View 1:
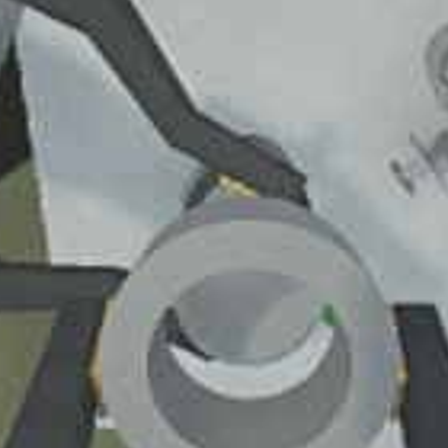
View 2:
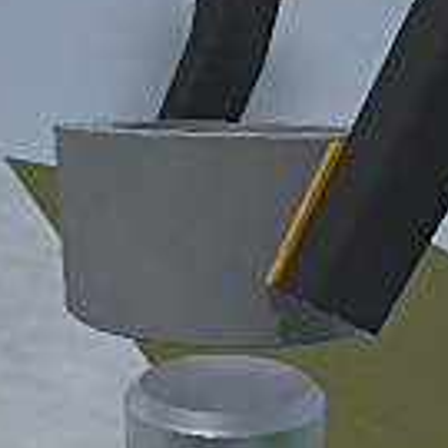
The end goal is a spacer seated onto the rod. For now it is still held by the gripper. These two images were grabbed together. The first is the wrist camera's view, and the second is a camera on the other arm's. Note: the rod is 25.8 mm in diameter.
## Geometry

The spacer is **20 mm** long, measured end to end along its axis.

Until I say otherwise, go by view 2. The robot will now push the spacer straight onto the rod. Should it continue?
Yes. It's lined up and straight, so push it straight on.
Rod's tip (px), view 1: (249, 299)
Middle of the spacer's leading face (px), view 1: (249, 318)
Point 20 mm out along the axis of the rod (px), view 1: (250, 341)
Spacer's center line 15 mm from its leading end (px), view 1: (249, 354)
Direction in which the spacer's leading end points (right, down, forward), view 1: [-0.01, -0.20, 0.98]
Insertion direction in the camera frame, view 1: [-0.01, -0.20, 0.98]
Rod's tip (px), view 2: (225, 380)
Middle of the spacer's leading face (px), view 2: (226, 301)
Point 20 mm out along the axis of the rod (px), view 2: (228, 219)
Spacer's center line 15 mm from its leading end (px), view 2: (228, 171)
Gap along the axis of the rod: 10 mm
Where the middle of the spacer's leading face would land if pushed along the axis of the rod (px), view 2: (224, 381)
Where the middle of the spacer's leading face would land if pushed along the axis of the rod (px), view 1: (249, 298)
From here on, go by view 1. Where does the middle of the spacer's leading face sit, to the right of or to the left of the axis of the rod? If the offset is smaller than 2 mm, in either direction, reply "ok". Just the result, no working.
ok
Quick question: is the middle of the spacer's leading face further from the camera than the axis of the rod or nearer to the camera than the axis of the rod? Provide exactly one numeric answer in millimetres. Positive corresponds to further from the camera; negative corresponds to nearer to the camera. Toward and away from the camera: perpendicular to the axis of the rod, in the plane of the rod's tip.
0
